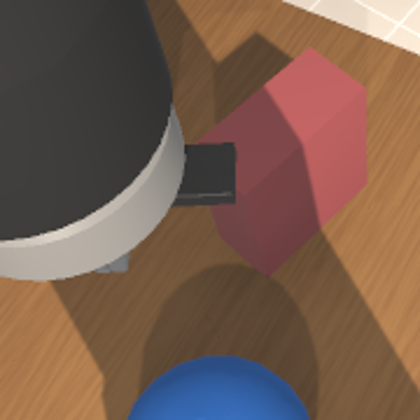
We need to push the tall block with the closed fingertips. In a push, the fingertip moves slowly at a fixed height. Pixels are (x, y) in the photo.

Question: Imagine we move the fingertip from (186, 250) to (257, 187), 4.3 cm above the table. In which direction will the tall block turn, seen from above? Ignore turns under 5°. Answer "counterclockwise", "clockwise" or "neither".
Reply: neither
